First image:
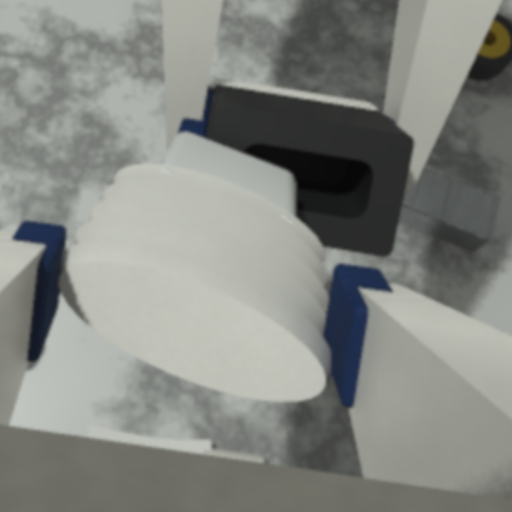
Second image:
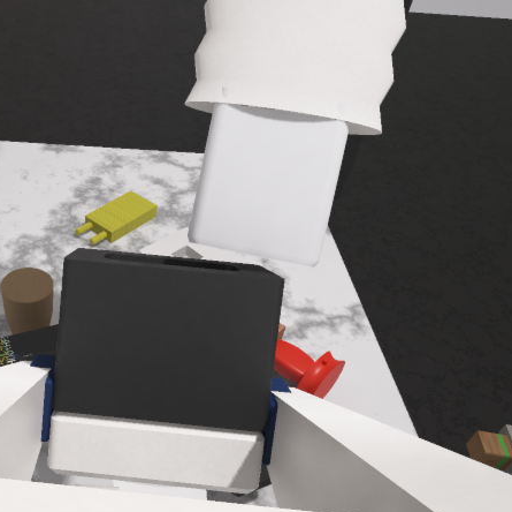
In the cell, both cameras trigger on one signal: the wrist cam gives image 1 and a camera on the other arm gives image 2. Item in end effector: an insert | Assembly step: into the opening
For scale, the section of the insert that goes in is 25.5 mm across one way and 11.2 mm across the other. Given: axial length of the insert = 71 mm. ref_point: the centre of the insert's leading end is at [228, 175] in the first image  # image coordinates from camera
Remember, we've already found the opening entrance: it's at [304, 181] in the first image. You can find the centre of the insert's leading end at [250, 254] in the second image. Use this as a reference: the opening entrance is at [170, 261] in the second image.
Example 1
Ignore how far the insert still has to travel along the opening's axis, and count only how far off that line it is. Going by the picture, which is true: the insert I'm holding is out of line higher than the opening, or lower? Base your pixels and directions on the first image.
higher

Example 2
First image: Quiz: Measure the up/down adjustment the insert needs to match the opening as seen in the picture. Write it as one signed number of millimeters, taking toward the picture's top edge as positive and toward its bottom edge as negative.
-2 mm

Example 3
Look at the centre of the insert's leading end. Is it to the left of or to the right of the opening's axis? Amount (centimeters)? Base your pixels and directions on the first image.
Left, 1.6 cm

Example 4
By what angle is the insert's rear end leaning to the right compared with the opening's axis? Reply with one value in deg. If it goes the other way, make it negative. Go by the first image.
-6.3

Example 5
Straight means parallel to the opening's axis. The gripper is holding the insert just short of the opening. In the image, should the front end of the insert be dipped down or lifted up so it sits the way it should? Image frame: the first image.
down

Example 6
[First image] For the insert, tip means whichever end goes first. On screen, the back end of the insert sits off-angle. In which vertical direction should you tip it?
Up

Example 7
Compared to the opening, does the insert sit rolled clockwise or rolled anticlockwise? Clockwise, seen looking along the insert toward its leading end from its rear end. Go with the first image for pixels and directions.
Clockwise

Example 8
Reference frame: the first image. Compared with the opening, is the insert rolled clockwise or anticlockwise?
Clockwise

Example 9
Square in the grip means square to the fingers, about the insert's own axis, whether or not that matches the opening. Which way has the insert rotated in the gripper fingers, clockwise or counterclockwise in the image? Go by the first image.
Clockwise

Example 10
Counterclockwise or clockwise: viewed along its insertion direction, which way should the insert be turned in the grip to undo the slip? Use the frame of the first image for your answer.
It should be turned counterclockwise in the grip.

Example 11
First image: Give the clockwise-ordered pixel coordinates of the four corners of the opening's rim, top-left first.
[244, 140], [376, 162], [364, 221], [234, 199]

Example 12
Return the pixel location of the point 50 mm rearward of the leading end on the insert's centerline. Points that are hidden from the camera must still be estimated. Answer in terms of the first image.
[205, 267]

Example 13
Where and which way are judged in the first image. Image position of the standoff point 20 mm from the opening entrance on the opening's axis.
[318, 208]

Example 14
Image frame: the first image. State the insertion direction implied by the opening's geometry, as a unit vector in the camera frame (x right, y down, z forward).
[0.06, -0.12, 0.99]

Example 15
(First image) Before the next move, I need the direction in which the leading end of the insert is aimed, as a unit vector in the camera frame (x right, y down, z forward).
[0.17, -0.15, 0.97]

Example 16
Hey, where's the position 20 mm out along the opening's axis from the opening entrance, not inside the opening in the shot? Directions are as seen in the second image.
[181, 160]

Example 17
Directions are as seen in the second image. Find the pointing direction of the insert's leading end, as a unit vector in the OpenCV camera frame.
[-0.19, 0.98, 0.07]

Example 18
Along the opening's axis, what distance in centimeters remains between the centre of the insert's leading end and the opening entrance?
0.3 cm

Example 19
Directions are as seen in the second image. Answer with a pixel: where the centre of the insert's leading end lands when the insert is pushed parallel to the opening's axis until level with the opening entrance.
[248, 269]

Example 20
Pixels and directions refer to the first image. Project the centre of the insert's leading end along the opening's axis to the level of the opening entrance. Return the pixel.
[227, 171]

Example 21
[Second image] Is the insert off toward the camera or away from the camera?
away from the camera
